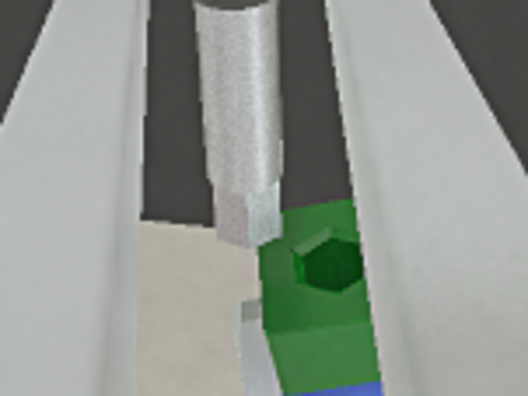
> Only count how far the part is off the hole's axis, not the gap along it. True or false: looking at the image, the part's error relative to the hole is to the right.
False
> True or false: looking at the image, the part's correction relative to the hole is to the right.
True
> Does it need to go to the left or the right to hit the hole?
right
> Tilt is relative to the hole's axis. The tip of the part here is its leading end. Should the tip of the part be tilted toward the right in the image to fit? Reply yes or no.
yes
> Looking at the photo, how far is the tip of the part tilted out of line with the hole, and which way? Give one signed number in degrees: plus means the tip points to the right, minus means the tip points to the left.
-9°
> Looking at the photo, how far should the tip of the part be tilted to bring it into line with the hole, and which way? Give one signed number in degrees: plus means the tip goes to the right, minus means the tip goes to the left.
9°
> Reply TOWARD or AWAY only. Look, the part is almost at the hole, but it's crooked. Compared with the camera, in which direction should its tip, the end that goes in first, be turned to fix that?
AWAY
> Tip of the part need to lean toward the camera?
No
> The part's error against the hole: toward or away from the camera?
Away
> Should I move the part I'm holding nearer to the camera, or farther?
I should move it nearer.
